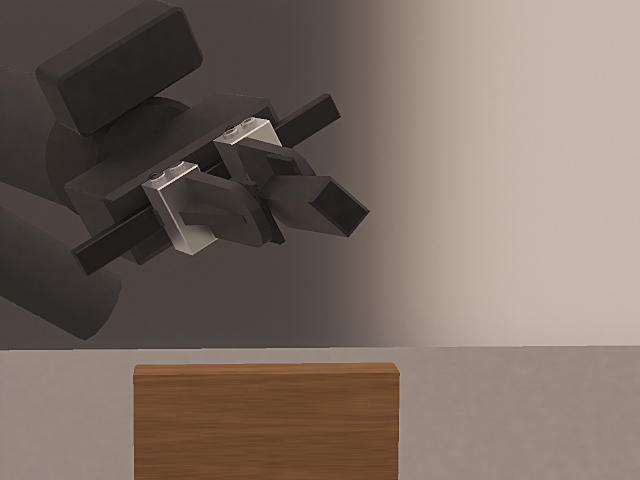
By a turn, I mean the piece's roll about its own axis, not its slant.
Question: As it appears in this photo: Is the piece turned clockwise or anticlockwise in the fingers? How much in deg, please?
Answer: Anticlockwise, 18.7 deg
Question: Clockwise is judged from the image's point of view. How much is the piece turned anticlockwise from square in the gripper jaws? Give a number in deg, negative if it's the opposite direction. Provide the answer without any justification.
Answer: 18.7
